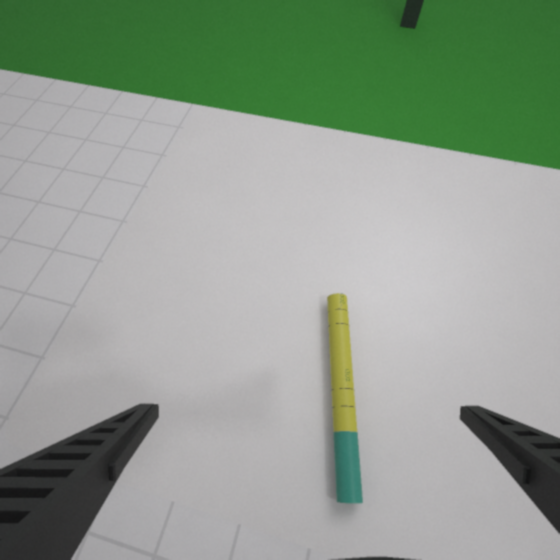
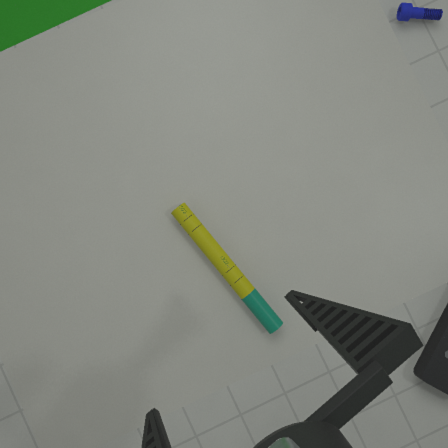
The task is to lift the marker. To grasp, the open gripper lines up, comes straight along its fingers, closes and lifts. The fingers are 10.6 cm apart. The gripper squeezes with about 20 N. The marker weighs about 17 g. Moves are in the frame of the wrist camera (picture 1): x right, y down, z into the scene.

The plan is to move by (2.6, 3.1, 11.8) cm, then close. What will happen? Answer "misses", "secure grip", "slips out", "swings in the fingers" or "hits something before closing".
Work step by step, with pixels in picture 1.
Open fingertips: (255, 392) and (410, 393)
Their height above the table: 1.5 cm
Way in: clear.
The fingers overlap it by 0.2 cm from their tips.
They meet a corner or a slope.
That's too steep for friction to hold.
Answer: slips out
